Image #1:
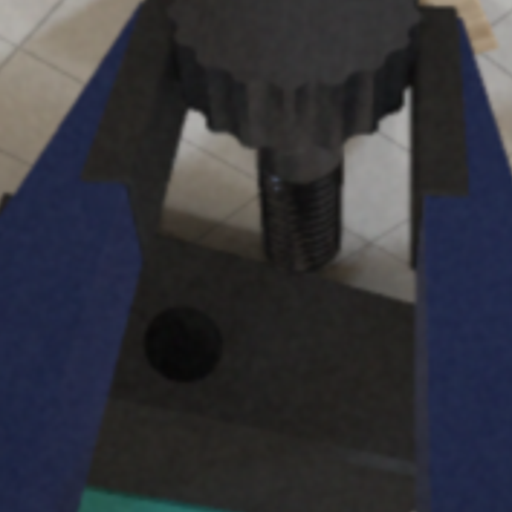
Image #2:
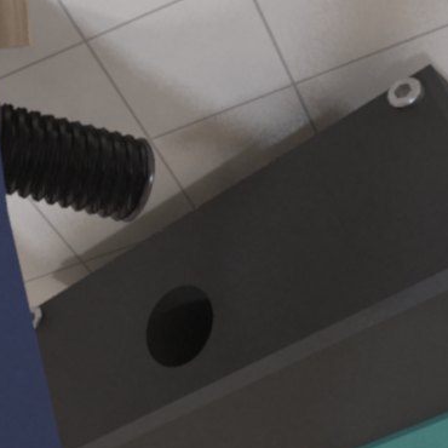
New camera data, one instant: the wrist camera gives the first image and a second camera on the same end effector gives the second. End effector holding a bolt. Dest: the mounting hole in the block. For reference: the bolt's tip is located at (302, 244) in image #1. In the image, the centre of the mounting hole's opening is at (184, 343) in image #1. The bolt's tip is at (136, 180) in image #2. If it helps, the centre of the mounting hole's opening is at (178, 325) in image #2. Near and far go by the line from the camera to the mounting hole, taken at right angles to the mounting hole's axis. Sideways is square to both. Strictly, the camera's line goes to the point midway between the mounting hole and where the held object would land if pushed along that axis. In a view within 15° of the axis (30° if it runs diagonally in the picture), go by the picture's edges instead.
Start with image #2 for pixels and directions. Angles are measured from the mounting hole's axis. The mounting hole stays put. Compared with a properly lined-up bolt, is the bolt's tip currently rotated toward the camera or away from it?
The tip is rotated 14.5° toward the camera.
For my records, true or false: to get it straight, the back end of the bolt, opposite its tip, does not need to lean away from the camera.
True
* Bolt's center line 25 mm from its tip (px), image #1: (300, 163)
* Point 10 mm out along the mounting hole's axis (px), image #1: (198, 319)
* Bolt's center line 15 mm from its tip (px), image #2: (59, 161)
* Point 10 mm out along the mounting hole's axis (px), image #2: (144, 305)
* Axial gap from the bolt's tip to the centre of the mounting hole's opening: 25.9 mm
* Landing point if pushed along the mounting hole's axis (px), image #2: (224, 240)
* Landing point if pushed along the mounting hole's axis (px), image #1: (258, 307)
